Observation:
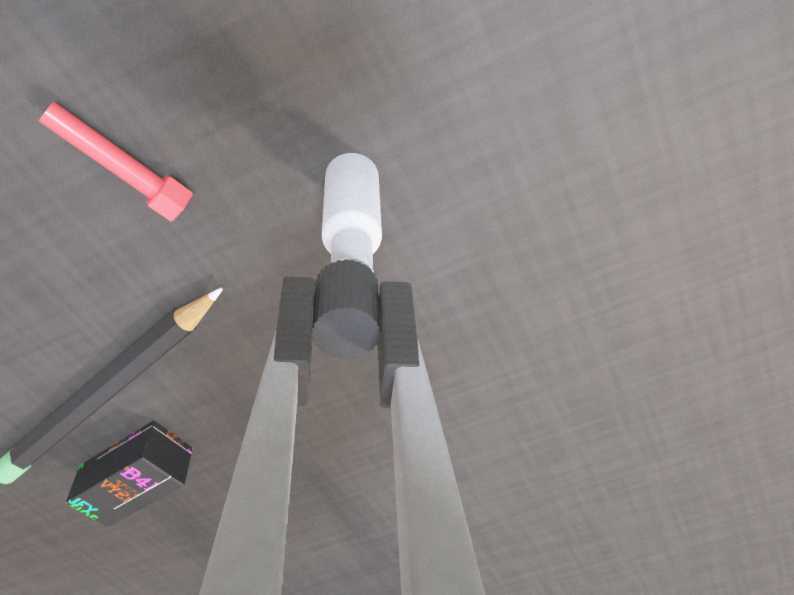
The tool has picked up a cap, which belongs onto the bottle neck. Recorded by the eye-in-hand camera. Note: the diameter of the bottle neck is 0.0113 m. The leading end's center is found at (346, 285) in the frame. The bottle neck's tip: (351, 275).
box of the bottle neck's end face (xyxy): [330, 257, 373, 292]
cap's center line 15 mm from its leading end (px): (346, 322)
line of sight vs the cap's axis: 37°
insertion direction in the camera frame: [-0.05, -0.61, 0.79]
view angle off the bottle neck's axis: 36°
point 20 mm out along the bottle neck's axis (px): (351, 324)
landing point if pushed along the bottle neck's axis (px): (346, 274)
